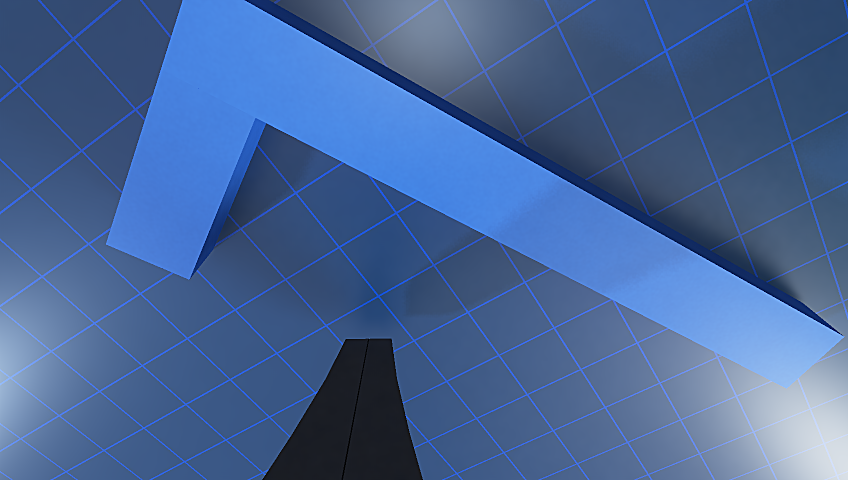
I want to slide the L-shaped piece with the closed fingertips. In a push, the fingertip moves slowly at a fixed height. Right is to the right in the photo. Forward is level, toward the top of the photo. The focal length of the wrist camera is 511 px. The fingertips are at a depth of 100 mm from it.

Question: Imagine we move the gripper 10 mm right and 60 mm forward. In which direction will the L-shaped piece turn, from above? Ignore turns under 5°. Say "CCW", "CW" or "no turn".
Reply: CW

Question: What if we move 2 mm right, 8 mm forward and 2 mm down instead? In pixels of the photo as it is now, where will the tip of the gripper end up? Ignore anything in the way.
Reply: [379, 312]

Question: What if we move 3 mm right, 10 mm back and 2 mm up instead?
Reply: [385, 398]

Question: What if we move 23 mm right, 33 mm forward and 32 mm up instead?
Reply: [542, 298]
